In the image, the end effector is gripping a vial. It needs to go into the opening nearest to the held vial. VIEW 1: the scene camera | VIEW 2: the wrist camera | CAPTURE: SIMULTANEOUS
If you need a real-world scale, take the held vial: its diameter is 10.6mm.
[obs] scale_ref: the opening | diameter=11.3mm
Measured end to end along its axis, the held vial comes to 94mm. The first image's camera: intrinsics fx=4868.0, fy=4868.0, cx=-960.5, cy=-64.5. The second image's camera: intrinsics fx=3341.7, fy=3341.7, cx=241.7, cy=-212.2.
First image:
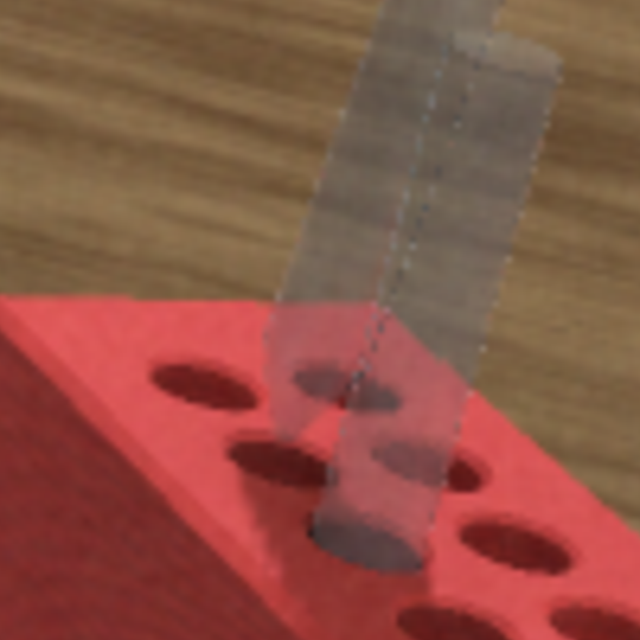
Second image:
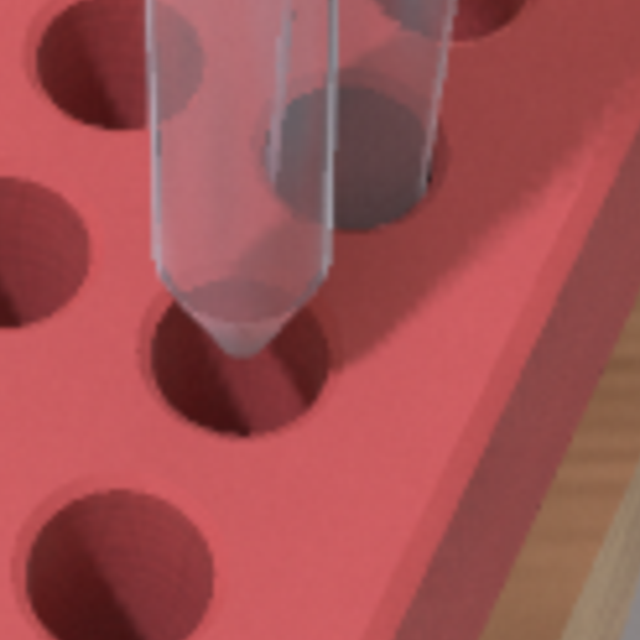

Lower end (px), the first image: (284, 435)
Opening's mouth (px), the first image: (284, 459)
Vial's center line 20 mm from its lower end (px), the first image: (349, 258)
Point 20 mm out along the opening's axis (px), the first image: (333, 279)
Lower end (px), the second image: (242, 339)
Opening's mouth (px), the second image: (240, 348)
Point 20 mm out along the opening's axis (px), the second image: (257, 170)
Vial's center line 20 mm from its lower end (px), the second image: (242, 140)
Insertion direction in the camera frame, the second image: [-0.05, 0.64, 0.76]
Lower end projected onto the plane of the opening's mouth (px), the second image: (240, 359)
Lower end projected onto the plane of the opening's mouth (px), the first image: (278, 455)

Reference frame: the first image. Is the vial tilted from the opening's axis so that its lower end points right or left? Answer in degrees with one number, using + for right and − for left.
-4.4

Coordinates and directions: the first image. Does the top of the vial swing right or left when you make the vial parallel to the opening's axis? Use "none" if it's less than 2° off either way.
Left
